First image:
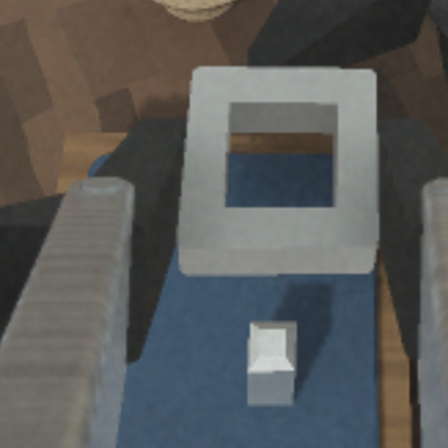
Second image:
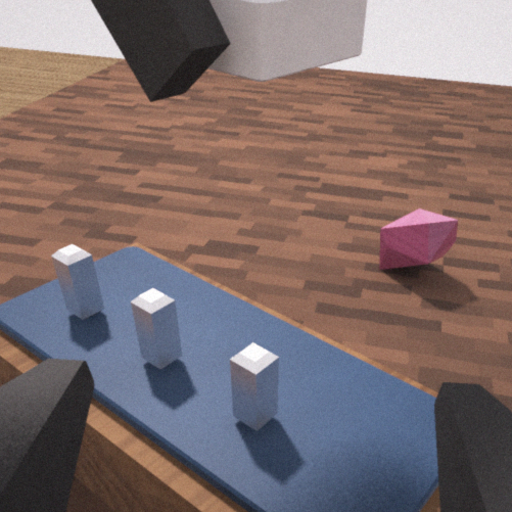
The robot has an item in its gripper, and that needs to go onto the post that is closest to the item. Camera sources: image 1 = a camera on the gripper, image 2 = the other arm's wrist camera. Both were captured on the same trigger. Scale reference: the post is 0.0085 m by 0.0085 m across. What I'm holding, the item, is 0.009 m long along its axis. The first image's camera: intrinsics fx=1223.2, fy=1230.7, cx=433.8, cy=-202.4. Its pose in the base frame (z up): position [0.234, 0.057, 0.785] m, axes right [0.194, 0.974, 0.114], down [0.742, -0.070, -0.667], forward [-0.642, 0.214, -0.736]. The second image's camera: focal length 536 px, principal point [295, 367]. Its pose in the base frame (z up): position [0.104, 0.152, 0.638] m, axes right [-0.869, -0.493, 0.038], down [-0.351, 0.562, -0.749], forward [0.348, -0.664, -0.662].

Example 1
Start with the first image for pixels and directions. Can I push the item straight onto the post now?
Yes. It's lined up and straight, so guide it straight on.

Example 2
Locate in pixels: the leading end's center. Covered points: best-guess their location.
[280, 182]

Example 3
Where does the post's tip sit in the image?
[272, 343]

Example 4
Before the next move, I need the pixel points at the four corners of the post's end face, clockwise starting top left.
[260, 329], [286, 329], [285, 356], [258, 357]

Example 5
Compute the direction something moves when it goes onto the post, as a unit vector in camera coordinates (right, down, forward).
[-0.11, 0.67, 0.74]

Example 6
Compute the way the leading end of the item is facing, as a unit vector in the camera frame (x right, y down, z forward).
[-0.11, 0.67, 0.73]

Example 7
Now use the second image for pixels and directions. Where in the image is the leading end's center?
[253, 52]

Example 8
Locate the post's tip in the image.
[254, 352]

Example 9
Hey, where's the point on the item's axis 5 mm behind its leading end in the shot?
[252, 16]

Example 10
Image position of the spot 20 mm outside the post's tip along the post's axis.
[253, 281]

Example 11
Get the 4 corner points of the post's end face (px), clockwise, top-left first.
[240, 353], [253, 343], [268, 351], [255, 361]

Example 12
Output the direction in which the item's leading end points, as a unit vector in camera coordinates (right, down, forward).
[-0.04, 0.75, 0.66]

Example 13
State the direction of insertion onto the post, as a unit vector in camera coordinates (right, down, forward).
[-0.04, 0.75, 0.66]

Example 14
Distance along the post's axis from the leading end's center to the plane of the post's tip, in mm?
63.9 mm

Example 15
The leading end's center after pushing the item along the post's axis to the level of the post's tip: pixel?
[257, 353]

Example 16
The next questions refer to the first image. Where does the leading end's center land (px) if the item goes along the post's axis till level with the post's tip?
[273, 338]

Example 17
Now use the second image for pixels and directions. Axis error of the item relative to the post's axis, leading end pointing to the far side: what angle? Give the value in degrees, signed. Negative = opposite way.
0
